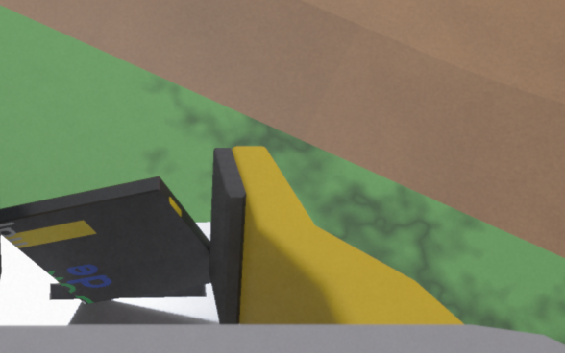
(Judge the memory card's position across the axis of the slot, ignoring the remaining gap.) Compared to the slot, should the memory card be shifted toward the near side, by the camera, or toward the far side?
Toward the far side, 1.3 mm.

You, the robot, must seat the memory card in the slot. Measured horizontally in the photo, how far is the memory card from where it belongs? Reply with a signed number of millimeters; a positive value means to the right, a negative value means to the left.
+4.5 mm

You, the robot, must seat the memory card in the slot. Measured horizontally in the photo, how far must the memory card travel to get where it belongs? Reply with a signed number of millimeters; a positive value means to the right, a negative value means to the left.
-4.5 mm

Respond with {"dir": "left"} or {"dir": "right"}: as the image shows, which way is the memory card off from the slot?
{"dir": "right"}

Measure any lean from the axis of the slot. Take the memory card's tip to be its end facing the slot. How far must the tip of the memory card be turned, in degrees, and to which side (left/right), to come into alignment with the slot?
22 degrees, left

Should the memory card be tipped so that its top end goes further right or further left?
right

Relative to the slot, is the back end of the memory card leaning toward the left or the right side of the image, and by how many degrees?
Toward the left side, 22 degrees

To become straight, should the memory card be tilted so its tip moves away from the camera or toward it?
It should be tilted so its tip moves toward the camera.

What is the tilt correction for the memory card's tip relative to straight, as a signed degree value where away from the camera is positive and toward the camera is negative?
-6°
